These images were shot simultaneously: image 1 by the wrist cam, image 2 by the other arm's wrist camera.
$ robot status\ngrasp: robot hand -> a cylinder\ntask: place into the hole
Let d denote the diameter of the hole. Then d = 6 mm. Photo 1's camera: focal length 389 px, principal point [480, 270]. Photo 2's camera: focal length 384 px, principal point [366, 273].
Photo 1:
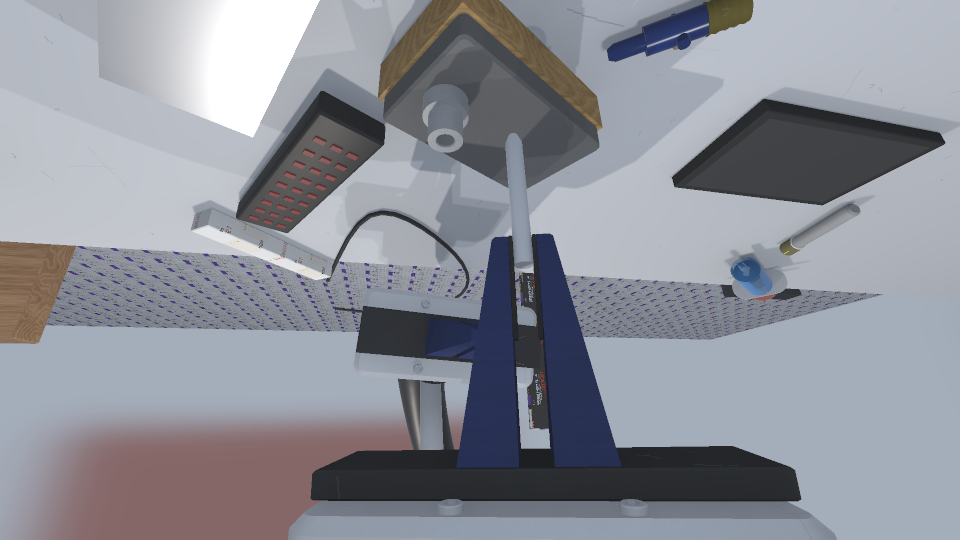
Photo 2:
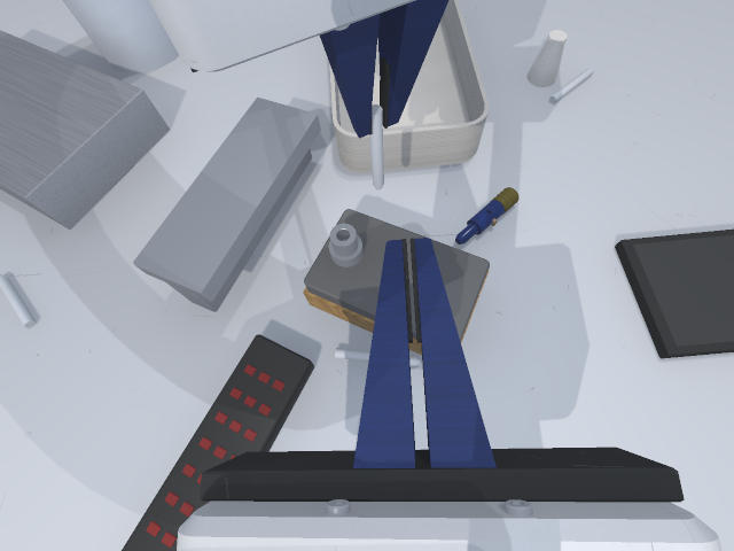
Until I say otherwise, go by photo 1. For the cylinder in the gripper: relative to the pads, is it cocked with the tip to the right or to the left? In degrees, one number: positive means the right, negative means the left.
-1

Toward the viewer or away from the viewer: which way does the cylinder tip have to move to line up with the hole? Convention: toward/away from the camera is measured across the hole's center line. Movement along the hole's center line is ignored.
away

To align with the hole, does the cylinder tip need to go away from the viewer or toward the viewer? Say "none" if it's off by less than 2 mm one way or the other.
away

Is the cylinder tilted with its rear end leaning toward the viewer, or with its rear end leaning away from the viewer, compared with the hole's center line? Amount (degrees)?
toward, 1 degree

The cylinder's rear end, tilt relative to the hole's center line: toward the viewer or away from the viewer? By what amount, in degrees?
toward, 1 degree

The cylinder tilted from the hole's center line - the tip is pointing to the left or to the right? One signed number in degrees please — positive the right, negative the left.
0
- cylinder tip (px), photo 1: [513, 136]
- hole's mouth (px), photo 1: [445, 141]
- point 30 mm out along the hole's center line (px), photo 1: [445, 218]
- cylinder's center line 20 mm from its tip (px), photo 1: [517, 191]
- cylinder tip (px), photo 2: [378, 187]
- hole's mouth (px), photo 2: [343, 234]
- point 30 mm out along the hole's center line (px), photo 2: [334, 194]
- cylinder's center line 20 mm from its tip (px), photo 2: [377, 156]
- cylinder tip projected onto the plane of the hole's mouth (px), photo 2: [379, 199]
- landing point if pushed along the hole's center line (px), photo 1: [511, 112]

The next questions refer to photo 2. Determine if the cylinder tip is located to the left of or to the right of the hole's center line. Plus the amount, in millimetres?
right, 18.7 mm

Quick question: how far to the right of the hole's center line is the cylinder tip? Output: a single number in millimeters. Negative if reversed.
18.7
